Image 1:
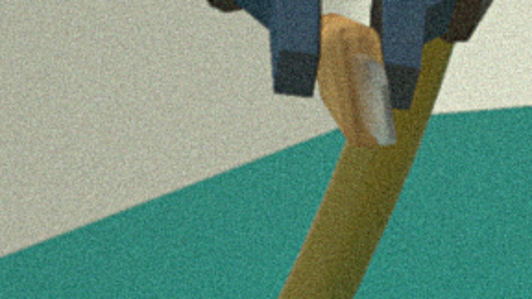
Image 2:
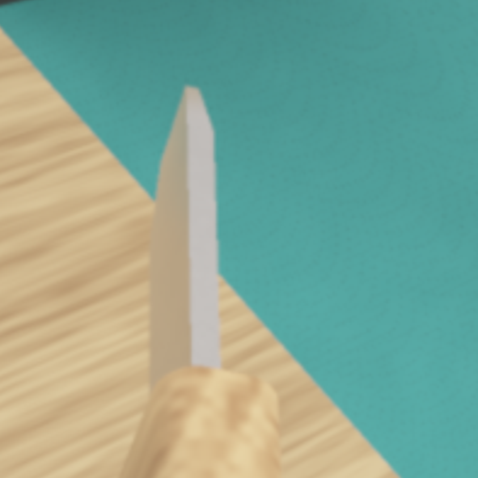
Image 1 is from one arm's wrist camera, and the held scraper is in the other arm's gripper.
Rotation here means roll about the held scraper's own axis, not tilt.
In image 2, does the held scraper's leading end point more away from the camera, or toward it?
Away
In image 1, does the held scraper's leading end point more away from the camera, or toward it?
Toward
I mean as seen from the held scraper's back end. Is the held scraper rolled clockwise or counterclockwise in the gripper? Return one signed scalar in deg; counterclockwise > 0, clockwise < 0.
-16
